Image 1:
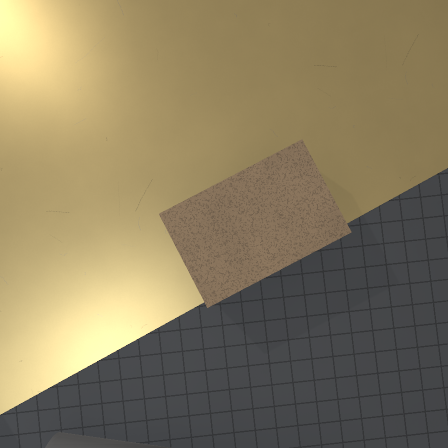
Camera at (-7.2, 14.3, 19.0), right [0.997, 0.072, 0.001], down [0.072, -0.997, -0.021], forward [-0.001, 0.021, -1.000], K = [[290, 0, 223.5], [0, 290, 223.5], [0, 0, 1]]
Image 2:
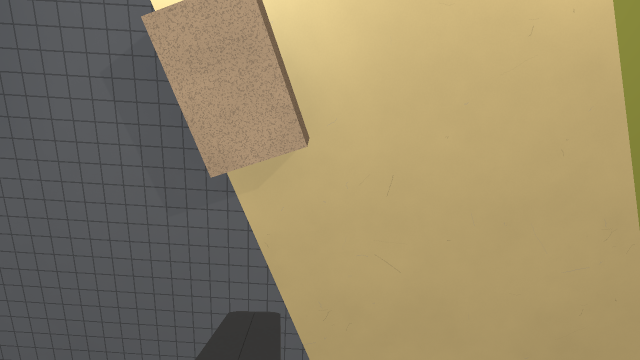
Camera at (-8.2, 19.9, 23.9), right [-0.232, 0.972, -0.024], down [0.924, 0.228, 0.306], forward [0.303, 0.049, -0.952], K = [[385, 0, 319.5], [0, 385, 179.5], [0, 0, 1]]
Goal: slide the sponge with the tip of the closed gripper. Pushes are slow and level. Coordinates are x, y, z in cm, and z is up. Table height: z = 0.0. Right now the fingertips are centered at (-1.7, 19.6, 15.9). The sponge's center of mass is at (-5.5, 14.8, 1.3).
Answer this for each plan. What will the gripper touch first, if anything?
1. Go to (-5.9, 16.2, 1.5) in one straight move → The sponge
